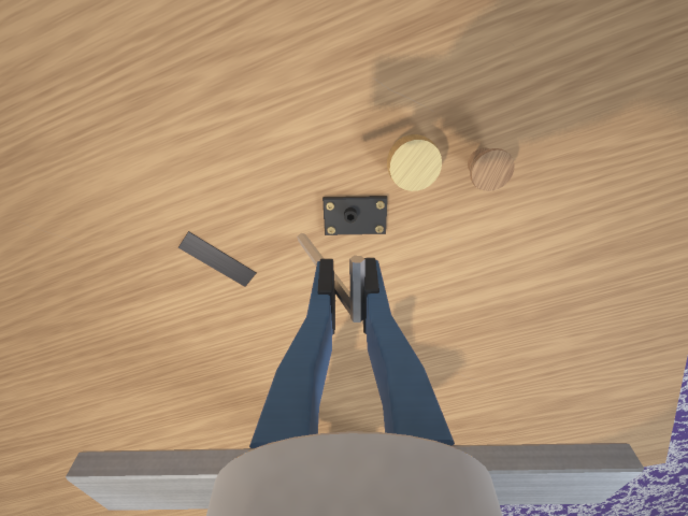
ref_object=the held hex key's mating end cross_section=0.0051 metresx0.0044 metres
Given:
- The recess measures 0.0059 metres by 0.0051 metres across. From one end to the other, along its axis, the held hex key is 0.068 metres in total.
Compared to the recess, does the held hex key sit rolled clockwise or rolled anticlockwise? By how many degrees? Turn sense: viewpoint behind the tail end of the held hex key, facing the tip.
Can't tell exactly from this view: somewhere between 13 degrees clockwise and 27 degrees anticlockwise. I'd look again from closer, or from another side.
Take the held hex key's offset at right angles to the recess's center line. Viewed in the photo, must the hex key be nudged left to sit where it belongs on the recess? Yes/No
No
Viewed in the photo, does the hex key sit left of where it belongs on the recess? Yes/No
Yes
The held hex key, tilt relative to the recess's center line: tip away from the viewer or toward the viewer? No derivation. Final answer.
Away
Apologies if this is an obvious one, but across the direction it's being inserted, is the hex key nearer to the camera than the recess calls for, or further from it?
nearer
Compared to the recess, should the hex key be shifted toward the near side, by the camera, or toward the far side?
Toward the far side, 24.0 mm.
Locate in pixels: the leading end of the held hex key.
(301, 237)
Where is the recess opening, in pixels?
(350, 217)
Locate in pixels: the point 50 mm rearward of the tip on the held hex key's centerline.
(340, 289)
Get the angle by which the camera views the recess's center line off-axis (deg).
24 degrees
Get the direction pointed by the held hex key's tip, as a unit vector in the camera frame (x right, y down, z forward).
[-0.40, -0.47, 0.79]
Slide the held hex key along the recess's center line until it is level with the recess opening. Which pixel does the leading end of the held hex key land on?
(313, 183)
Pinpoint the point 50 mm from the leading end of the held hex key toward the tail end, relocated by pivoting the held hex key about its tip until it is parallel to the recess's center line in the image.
(288, 297)
